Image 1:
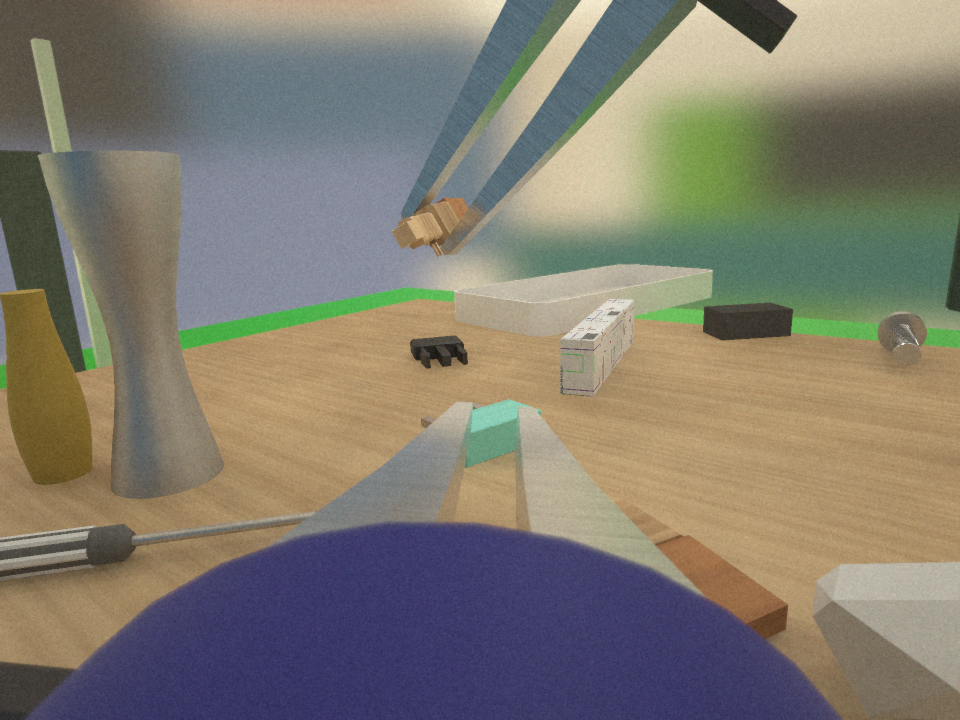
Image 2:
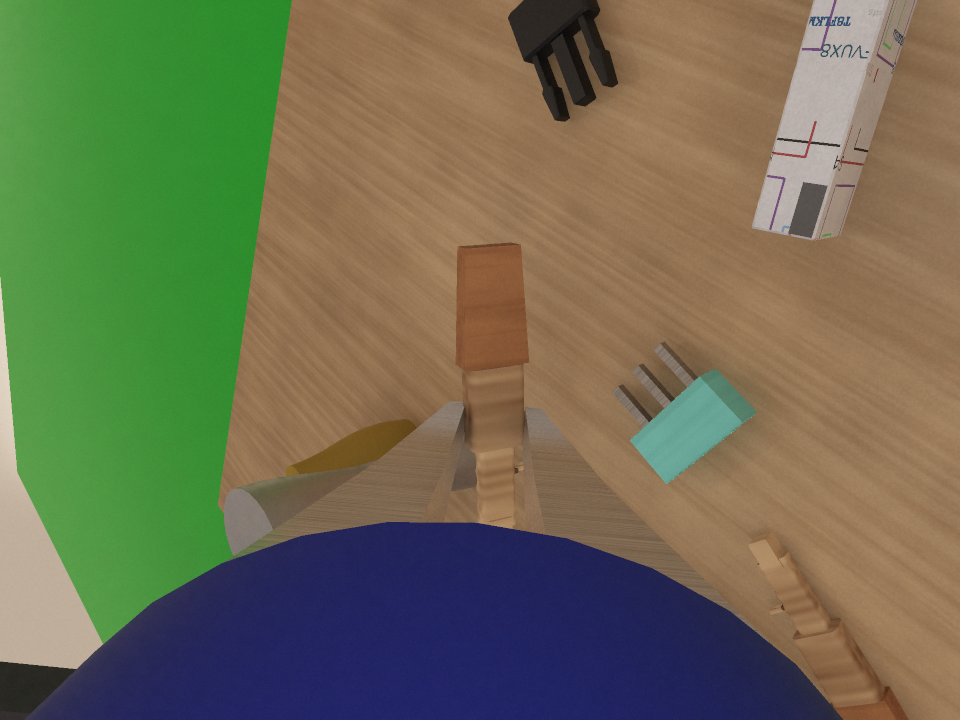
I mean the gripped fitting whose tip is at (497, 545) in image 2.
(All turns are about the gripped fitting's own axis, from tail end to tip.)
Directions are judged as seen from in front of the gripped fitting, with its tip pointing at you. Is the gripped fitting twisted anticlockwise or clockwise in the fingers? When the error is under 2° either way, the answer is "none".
clockwise
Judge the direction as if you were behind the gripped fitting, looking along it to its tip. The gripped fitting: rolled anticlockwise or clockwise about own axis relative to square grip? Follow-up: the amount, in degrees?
anticlockwise, 24°
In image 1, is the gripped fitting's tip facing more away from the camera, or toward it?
toward
